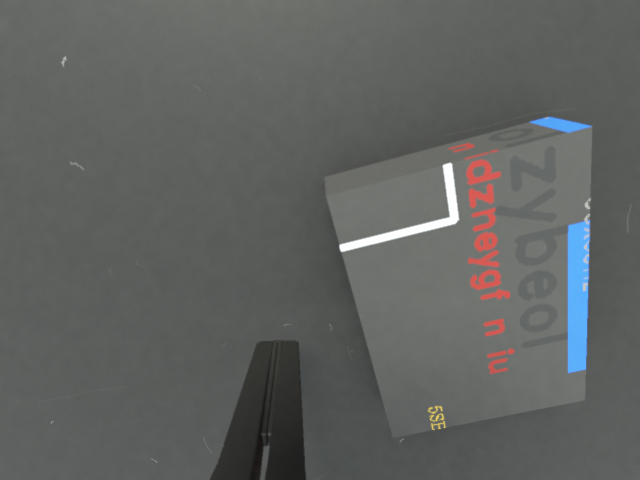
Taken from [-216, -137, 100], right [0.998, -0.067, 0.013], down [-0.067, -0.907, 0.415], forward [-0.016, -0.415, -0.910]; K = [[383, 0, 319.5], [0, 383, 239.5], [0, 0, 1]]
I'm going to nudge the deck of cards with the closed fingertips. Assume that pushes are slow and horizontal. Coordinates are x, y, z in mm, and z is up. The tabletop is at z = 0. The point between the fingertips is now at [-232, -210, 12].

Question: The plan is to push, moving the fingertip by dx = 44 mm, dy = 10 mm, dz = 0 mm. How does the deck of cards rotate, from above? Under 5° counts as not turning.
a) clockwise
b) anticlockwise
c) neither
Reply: c
